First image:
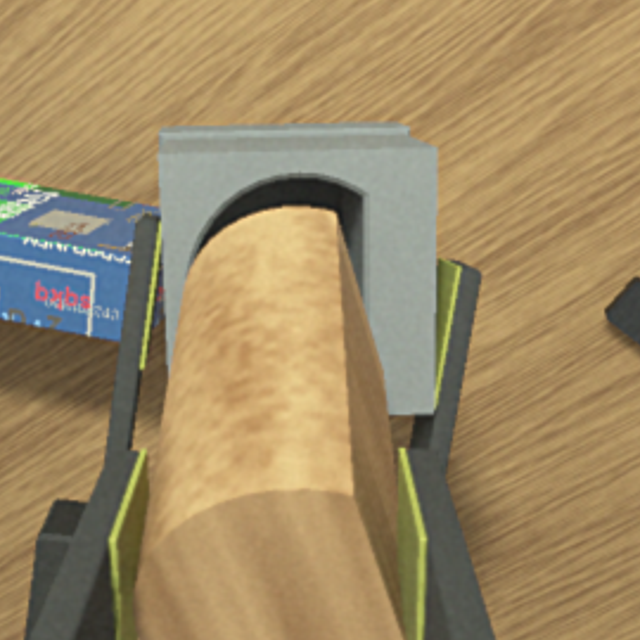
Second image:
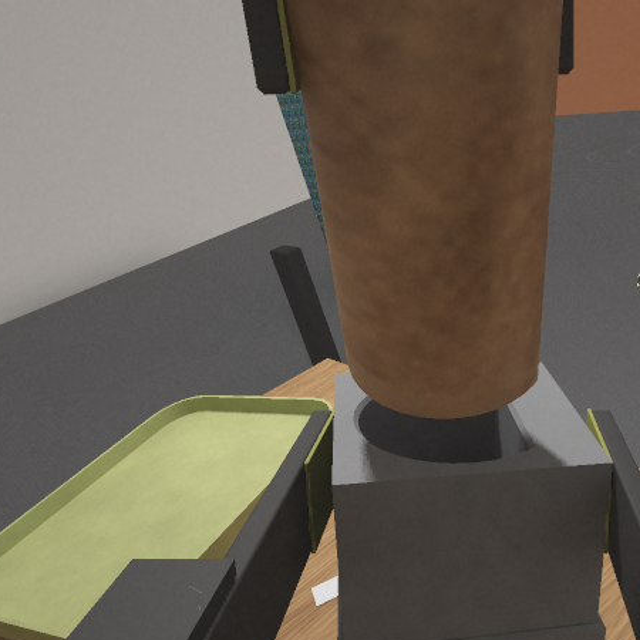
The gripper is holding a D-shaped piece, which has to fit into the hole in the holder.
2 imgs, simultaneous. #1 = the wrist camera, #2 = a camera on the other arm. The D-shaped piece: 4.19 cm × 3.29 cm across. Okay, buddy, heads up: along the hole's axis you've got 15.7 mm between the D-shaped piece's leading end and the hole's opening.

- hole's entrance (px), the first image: (301, 288)
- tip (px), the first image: (297, 311)
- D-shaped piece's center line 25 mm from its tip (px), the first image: (297, 390)
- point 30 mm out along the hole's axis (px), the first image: (314, 322)
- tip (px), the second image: (447, 347)
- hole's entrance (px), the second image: (456, 412)
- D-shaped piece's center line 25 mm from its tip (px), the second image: (443, 244)
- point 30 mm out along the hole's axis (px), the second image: (456, 279)
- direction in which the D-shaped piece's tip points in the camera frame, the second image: [0.01, 0.75, 0.66]
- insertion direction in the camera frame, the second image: [-0.01, 0.93, 0.38]
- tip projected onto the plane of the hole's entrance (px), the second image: (448, 415)
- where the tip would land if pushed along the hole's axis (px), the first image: (291, 294)
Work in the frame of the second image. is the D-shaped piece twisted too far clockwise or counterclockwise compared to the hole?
counterclockwise
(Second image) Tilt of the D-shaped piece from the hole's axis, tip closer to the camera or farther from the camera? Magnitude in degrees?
19° farther
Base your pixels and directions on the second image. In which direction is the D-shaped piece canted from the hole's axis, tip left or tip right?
right
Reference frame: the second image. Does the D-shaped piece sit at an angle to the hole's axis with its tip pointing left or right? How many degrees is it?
2° right
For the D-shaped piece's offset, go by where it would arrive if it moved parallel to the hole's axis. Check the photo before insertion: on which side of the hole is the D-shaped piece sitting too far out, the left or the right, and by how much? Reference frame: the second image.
The left, 1.8 mm
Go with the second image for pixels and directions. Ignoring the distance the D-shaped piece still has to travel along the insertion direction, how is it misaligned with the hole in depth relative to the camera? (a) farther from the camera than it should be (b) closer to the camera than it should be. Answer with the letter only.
b
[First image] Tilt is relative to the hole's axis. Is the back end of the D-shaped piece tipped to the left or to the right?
left
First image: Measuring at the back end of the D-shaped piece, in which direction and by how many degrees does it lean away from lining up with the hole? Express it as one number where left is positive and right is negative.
+4°
